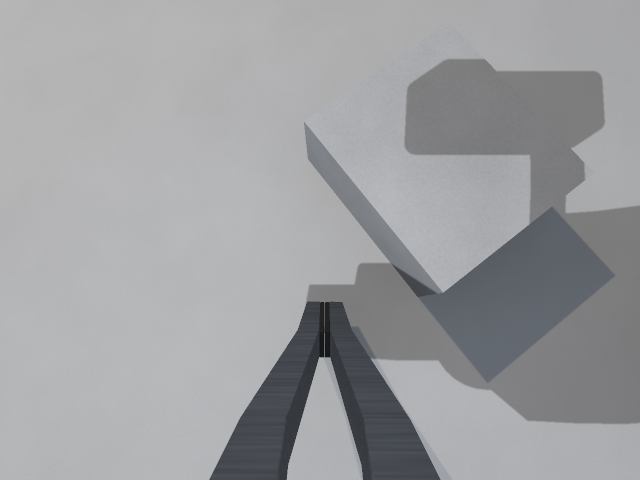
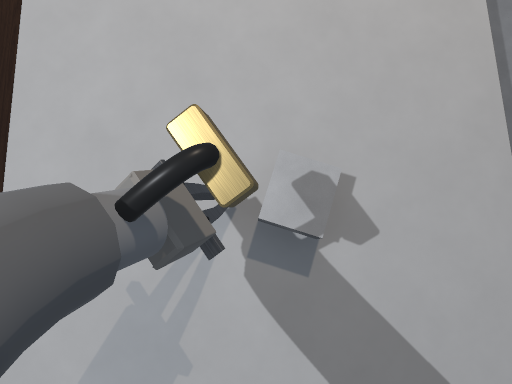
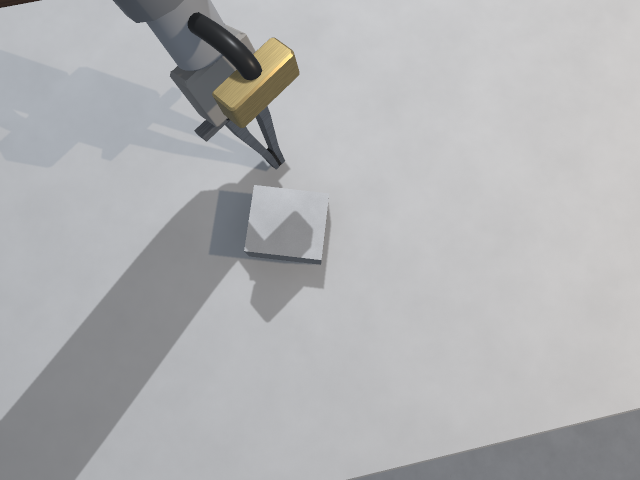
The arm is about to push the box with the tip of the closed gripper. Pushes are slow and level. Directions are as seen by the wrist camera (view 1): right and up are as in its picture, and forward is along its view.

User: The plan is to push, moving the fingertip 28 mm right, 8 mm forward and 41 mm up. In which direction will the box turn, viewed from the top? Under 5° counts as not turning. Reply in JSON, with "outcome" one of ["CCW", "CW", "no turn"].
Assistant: {"outcome": "no turn"}
